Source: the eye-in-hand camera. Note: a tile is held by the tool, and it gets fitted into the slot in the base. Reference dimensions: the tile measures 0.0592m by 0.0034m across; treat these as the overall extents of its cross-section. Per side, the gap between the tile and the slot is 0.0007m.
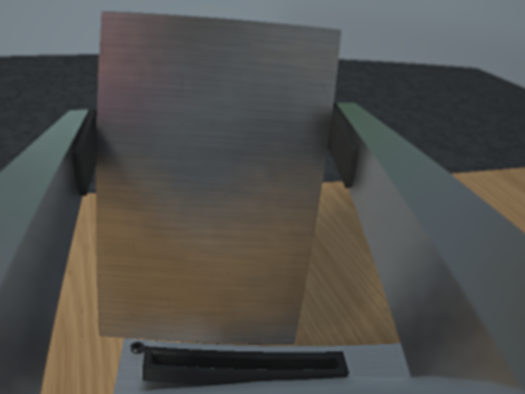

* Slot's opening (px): (247, 362)
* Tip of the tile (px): (197, 339)
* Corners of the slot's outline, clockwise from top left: (152, 352), (337, 356), (340, 367), (151, 362)
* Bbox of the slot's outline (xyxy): [151, 352, 340, 367]
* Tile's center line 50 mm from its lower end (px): (209, 185)
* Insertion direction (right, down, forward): [-0.07, 0.93, 0.36]
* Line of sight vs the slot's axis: 44°
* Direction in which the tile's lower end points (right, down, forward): [-0.08, 0.97, 0.25]
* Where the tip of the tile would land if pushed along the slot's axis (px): (195, 364)
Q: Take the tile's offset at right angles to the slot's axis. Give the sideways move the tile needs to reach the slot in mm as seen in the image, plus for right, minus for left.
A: +16 mm
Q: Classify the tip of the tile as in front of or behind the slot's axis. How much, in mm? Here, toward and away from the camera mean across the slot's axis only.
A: In front, 3 mm
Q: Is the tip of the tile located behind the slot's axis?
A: No
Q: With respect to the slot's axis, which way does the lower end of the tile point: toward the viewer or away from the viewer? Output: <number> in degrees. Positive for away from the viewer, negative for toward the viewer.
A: -7
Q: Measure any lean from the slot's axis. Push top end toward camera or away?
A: toward
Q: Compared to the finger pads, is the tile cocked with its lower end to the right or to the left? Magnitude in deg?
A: Left, 6°
